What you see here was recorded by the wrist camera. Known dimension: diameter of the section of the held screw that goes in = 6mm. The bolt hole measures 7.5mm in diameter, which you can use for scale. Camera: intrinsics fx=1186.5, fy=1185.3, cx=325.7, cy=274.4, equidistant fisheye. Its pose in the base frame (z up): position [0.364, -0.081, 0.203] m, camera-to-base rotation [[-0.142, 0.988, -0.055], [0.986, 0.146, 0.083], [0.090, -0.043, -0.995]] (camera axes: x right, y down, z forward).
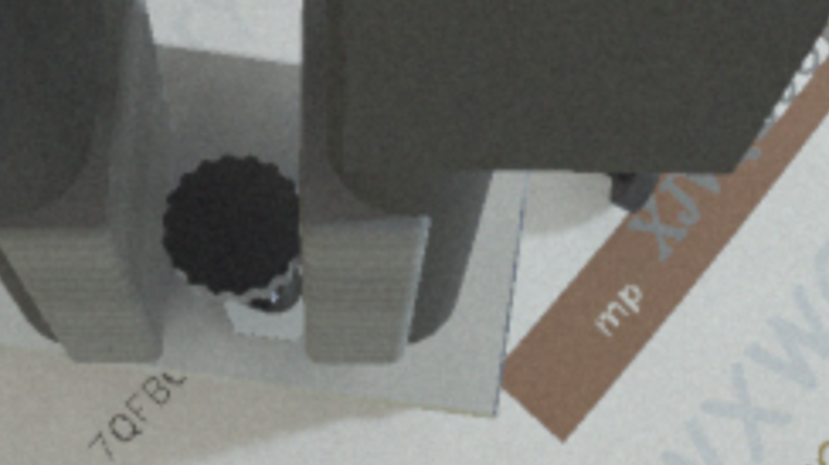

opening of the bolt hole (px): (273, 284)
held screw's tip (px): (259, 287)
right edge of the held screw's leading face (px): (283, 286)
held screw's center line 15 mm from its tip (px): (247, 258)
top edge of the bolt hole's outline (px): (273, 254)
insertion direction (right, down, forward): [-0.09, 0.04, 1.00]
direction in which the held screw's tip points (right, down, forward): [0.03, 0.22, 0.97]
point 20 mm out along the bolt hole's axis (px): (281, 278)
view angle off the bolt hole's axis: 3°
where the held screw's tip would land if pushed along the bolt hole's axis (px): (258, 288)
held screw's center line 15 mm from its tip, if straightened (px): (264, 282)
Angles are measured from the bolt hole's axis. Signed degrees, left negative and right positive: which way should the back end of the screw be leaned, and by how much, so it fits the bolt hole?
+7°
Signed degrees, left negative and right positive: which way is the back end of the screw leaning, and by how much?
-7°
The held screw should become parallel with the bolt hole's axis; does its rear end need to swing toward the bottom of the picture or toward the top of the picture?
down
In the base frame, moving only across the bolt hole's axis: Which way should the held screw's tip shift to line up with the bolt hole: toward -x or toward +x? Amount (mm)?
0.8 mm -x
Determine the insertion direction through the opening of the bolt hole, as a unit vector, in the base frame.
[0.00, 0.00, -1.00]
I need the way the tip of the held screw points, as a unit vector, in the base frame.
[0.16, 0.15, -0.98]
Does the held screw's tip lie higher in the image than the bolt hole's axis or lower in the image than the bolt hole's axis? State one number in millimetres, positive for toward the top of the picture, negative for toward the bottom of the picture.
-0.5
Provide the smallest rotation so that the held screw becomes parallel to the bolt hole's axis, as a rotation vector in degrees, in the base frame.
[-8, 9, 0]
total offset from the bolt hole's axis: 2.0 mm
